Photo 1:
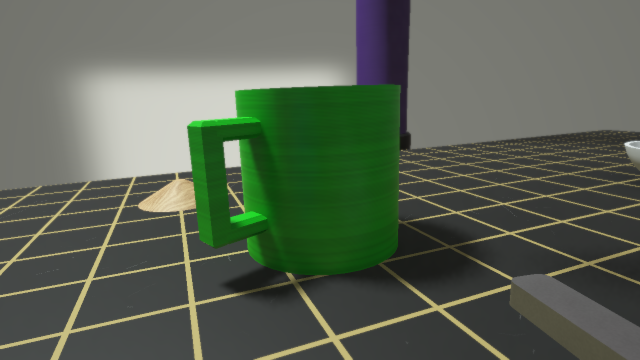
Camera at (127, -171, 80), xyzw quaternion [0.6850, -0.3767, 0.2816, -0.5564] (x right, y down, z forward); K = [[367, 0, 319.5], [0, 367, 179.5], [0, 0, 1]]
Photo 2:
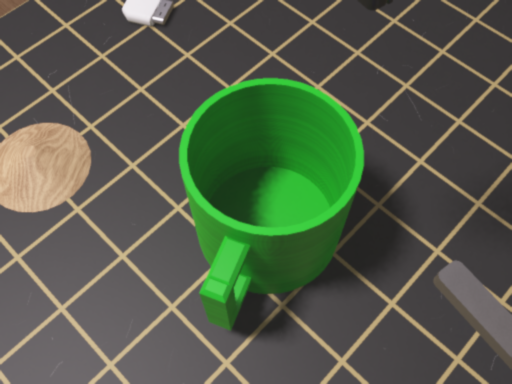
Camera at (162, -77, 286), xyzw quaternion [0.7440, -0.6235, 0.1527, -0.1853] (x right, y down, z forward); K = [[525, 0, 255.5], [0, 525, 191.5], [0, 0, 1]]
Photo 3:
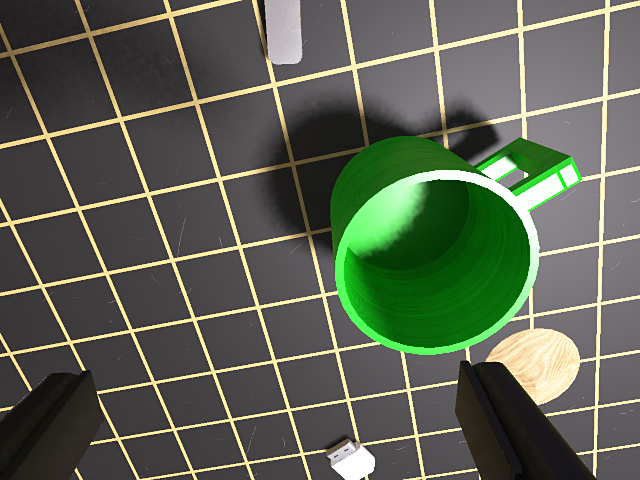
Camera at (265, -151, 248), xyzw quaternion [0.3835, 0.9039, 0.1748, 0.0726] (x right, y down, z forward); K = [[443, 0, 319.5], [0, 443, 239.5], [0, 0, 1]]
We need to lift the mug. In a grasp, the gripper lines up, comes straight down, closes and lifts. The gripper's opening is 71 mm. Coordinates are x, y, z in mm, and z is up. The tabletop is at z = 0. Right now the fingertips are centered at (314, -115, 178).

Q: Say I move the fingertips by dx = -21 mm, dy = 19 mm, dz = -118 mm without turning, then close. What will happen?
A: It's held firmly, and lifts cleanly.
